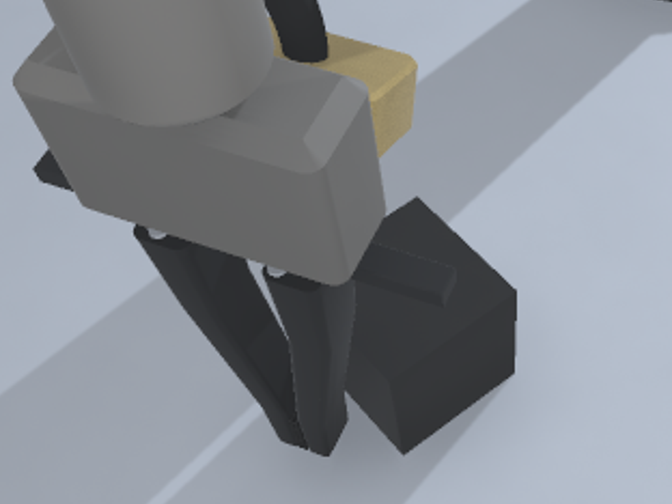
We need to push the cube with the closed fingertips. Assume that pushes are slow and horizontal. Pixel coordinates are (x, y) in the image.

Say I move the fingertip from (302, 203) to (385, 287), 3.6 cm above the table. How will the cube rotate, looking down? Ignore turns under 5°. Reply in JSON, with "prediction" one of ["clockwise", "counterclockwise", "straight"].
{"prediction": "straight"}
